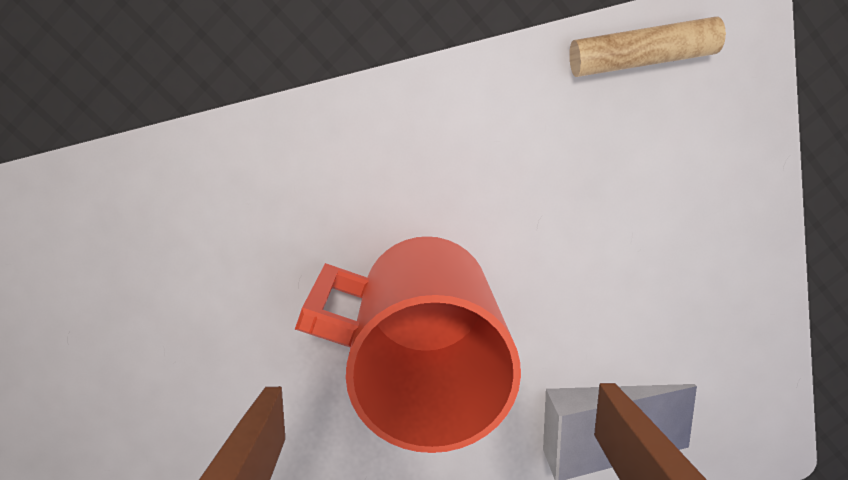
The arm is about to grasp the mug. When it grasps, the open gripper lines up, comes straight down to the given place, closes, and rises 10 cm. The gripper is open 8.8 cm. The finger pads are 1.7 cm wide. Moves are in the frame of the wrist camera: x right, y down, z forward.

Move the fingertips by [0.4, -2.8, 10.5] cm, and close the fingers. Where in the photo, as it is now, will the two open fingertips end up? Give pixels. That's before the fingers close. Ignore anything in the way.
[350, 281] and [532, 280]

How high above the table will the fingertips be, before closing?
8.3 cm

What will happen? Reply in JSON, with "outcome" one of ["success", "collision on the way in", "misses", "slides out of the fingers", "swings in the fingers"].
{"outcome": "slides out of the fingers"}

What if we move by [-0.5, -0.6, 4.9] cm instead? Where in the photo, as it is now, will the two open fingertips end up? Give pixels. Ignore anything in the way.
[306, 353] and [541, 351]

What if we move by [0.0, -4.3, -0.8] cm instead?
[275, 261] and [607, 260]

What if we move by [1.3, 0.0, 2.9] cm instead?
[347, 384] and [607, 381]
